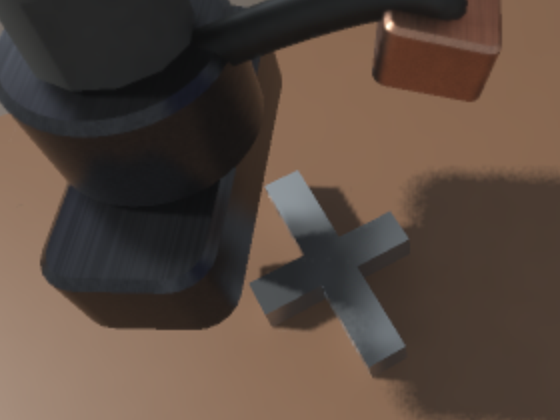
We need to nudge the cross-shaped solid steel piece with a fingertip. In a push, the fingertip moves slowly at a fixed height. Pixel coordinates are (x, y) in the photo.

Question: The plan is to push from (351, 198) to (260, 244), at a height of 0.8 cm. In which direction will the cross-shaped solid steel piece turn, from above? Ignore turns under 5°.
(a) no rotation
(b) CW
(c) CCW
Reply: c
